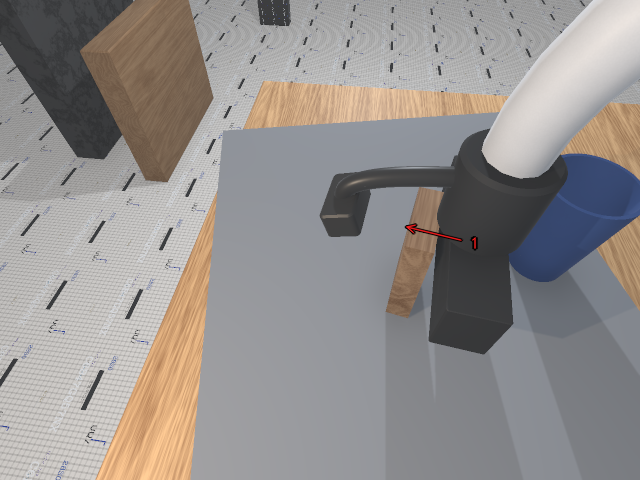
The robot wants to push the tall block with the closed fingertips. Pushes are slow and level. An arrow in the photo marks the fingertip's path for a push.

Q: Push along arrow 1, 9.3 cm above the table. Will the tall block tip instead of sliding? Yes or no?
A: Yes
